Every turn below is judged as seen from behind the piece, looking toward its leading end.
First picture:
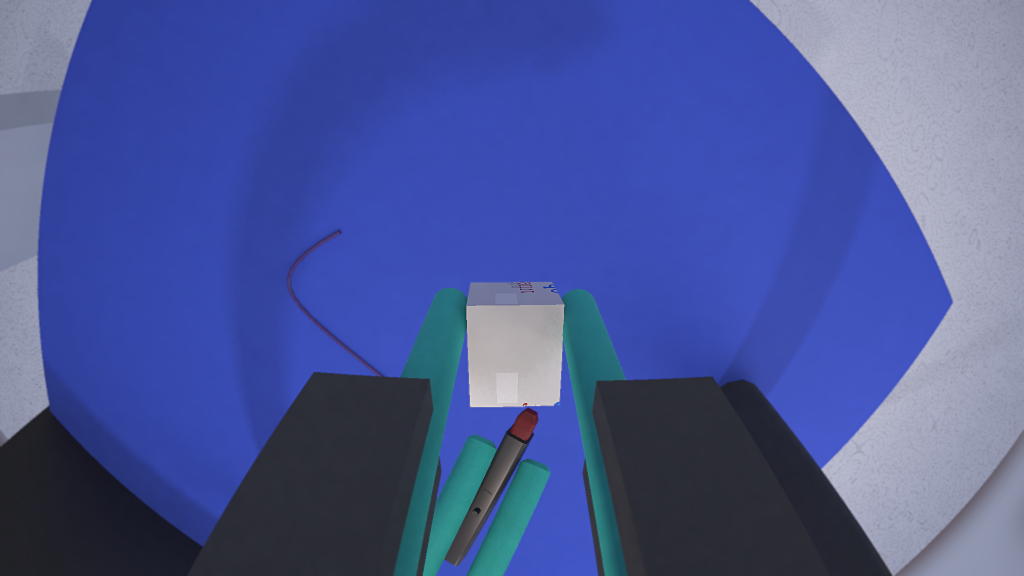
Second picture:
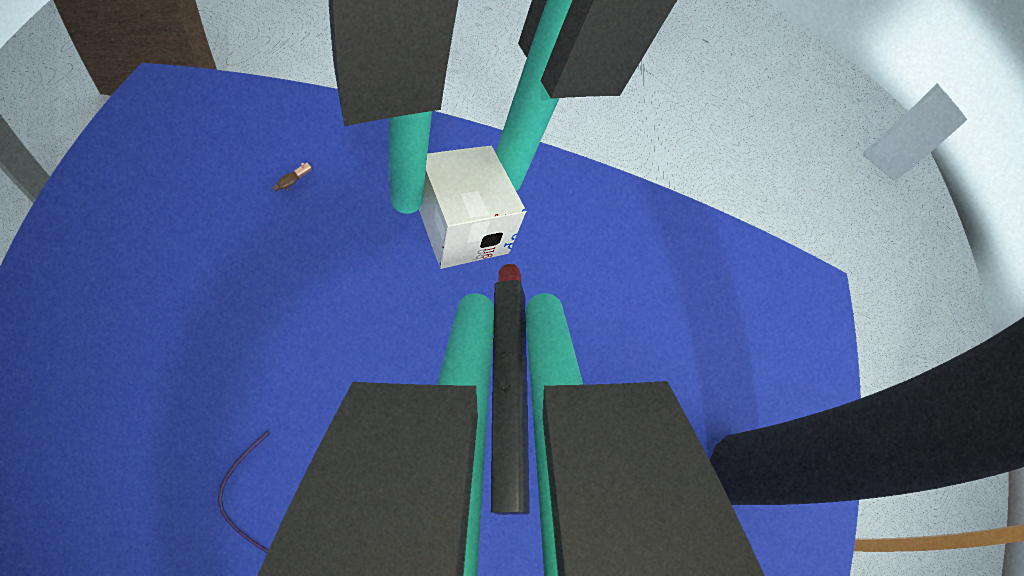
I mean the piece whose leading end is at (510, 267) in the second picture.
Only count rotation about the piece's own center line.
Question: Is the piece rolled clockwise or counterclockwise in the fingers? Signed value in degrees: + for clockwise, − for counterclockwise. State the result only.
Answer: -11
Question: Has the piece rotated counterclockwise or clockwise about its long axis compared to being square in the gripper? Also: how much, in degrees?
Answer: 11 degrees counterclockwise
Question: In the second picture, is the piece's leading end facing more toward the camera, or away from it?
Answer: Away
